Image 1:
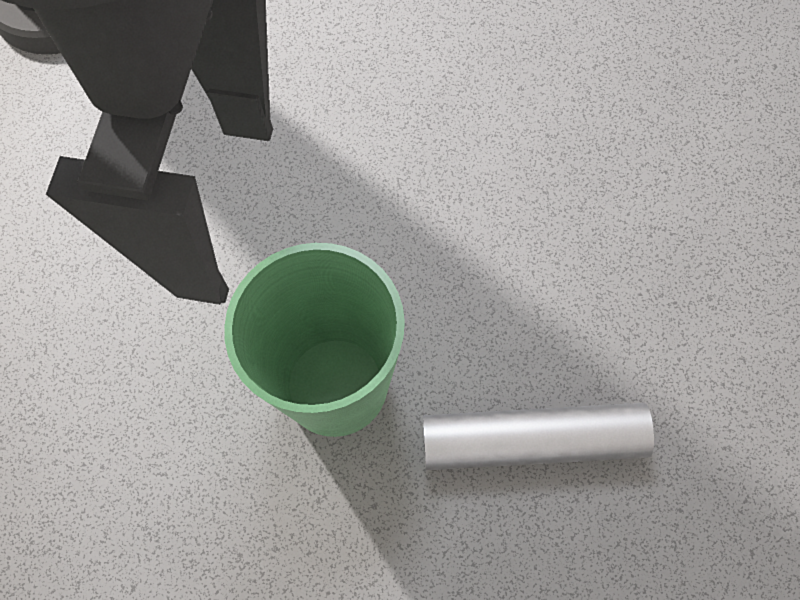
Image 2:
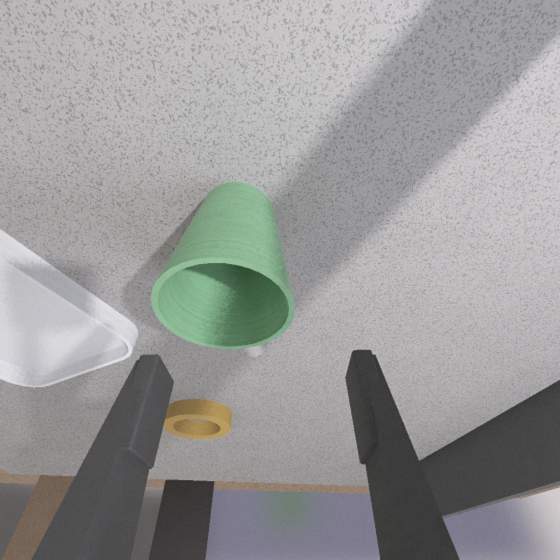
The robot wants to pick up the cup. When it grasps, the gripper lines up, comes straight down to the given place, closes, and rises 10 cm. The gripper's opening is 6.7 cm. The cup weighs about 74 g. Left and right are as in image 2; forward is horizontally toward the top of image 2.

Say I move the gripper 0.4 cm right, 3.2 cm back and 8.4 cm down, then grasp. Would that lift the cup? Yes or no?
Yes

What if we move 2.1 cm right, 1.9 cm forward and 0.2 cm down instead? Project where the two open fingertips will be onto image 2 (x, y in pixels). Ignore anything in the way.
(217, 334) and (418, 329)

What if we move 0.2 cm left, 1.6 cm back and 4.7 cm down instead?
(194, 300) and (324, 297)

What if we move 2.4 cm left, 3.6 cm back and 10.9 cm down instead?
(183, 253) and (279, 250)

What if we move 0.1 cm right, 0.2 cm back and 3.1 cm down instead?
(188, 308) and (339, 304)
